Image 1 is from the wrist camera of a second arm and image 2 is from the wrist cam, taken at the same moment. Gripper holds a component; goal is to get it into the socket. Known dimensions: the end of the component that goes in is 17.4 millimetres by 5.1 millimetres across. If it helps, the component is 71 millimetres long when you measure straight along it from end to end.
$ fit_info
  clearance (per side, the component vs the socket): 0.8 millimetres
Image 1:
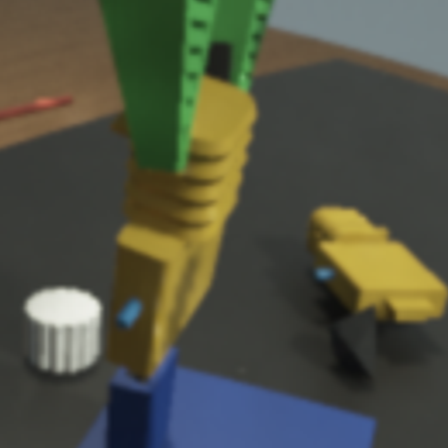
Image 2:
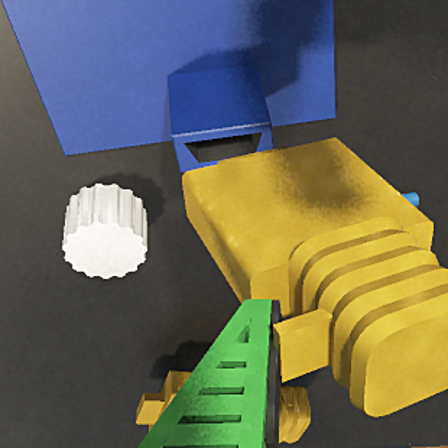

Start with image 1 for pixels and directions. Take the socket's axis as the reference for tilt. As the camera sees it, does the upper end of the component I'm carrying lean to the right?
Yes

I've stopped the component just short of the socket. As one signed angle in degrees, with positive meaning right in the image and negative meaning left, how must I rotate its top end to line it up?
-3°

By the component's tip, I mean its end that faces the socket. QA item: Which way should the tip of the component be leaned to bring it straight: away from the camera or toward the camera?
The tip should be leaned 18° toward the camera.

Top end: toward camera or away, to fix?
away

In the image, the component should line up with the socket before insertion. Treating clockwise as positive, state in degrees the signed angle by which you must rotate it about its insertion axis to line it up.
-5°

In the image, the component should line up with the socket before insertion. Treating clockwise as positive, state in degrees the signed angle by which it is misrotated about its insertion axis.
+5°

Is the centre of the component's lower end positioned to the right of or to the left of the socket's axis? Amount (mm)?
Right, 2.3 mm

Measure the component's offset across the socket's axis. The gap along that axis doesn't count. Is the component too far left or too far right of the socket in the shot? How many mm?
Right, 2.3 mm

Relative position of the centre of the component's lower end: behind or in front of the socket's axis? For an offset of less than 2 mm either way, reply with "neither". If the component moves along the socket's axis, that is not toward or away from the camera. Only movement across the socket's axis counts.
In front

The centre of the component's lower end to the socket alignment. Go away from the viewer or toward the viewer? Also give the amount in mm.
Away, 6.6 mm

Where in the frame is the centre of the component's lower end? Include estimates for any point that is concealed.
(156, 338)

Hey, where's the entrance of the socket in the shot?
(145, 364)

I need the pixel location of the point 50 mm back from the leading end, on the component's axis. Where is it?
(182, 186)

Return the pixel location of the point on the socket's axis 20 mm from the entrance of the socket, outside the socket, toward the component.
(151, 299)

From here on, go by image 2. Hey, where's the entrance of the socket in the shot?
(225, 148)

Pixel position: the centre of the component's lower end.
(252, 162)

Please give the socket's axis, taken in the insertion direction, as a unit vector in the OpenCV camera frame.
[-0.21, -0.72, 0.66]

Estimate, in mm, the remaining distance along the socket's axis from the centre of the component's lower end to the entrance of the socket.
12.4 mm

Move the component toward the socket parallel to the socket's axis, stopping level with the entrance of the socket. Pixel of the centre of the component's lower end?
(246, 132)

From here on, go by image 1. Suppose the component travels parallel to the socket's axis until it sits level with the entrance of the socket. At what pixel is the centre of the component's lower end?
(152, 378)

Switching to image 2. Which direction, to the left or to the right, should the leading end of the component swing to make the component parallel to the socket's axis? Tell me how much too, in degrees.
Right, 16°

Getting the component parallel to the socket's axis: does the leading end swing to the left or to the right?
Right
